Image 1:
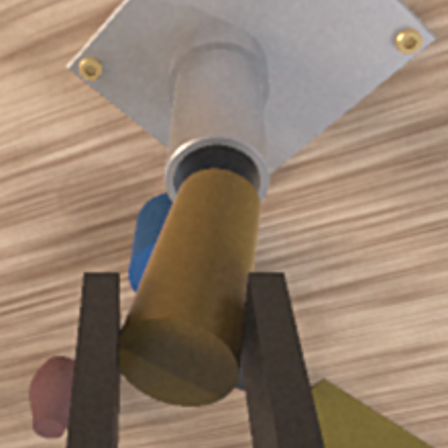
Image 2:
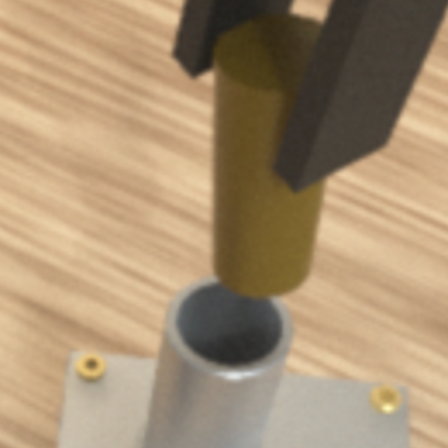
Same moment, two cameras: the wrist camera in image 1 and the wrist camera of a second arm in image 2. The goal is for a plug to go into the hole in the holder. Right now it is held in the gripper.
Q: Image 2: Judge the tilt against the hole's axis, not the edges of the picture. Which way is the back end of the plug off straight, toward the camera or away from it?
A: Away from the camera, by 6°.
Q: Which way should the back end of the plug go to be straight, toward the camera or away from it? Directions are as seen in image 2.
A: Toward the camera, by 6°.
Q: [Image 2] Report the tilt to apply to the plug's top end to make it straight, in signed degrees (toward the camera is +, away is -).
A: +6°
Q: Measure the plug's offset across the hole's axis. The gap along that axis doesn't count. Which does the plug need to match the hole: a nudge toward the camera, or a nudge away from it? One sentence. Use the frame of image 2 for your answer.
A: It needs a nudge toward the camera.
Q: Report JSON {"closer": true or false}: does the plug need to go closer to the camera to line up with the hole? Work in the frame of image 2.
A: {"closer": true}
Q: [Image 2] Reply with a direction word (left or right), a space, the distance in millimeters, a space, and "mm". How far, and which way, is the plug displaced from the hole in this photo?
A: right 3.0 mm
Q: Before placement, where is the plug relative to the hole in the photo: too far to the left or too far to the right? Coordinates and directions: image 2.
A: It's too far to the right.
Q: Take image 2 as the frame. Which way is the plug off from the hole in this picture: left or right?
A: right
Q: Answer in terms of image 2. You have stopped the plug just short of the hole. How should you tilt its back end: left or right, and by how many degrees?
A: Right, 7°
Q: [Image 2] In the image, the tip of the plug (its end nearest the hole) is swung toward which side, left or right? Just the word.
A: right
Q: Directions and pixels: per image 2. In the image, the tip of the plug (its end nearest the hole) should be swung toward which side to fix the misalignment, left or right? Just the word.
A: left
